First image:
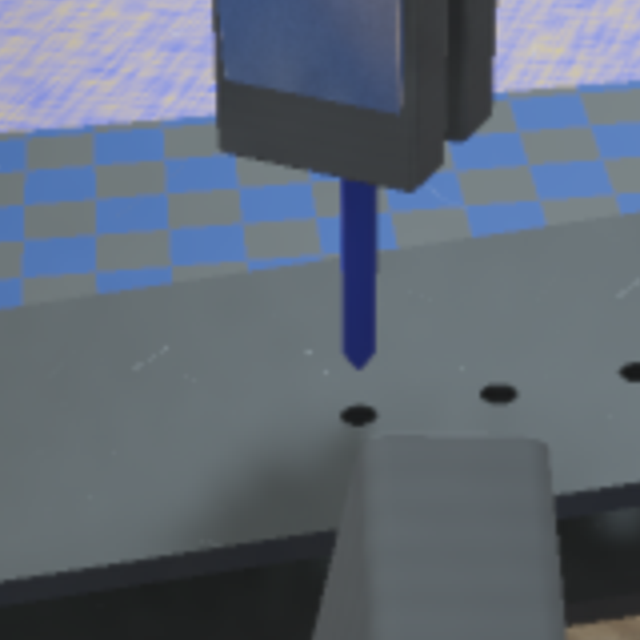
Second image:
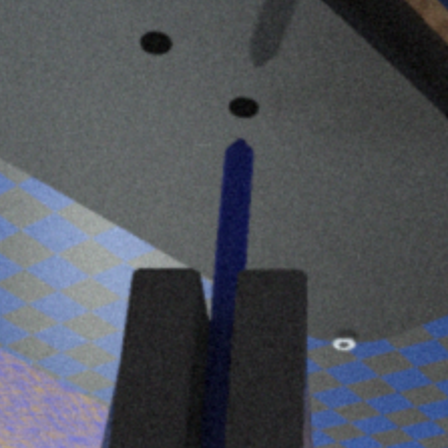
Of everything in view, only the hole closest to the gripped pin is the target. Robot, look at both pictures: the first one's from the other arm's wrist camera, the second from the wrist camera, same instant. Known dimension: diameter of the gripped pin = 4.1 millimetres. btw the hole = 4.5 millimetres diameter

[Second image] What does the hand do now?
It's lined up and straight, so guide it straight in.
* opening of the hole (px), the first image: x=359, y=415
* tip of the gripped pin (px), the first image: x=359, y=368
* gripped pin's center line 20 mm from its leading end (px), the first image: x=358, y=214
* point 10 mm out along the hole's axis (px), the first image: x=359, y=342
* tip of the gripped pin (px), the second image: x=240, y=140
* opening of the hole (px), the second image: x=243, y=107
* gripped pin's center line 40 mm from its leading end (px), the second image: x=220, y=397
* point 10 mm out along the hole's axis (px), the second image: x=238, y=158
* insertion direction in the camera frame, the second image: [0.02, -0.90, 0.44]
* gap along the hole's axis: 6.5 mm
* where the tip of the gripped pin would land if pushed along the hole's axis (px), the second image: x=243, y=107
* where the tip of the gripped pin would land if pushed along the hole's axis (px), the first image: x=359, y=415

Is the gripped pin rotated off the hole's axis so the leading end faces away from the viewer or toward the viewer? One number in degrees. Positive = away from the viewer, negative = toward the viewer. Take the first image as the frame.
0
